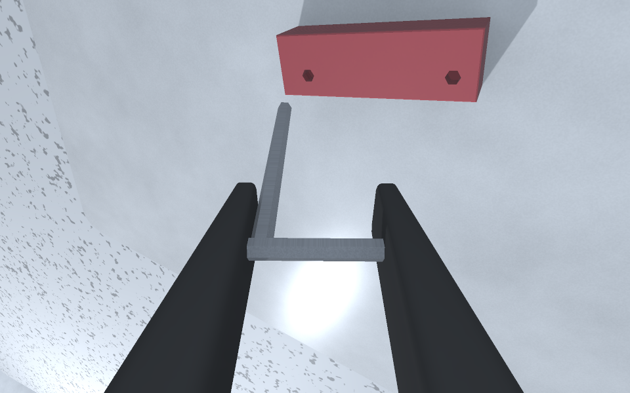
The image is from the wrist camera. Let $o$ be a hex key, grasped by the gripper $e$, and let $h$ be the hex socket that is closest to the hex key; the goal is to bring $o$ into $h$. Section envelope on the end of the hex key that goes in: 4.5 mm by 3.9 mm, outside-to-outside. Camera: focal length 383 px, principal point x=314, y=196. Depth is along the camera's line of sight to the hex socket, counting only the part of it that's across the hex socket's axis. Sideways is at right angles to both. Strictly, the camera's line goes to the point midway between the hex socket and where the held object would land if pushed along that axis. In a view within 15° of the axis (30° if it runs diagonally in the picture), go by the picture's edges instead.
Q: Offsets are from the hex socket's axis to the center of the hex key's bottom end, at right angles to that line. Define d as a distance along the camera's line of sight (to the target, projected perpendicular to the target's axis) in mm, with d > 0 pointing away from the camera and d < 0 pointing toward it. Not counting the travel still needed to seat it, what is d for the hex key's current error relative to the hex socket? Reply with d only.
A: -3
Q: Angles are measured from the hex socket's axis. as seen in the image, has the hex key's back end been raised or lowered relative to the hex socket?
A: it's been lowered.
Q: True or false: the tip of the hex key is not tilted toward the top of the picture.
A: False
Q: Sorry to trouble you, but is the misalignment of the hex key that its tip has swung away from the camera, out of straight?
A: Yes
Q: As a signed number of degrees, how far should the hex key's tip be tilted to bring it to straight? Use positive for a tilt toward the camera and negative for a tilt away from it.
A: +19°
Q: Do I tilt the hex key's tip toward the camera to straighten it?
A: Yes.
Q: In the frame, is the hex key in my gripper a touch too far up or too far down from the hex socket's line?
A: down
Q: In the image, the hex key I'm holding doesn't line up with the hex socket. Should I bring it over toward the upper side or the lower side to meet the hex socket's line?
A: upper
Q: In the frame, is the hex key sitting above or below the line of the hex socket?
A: Below
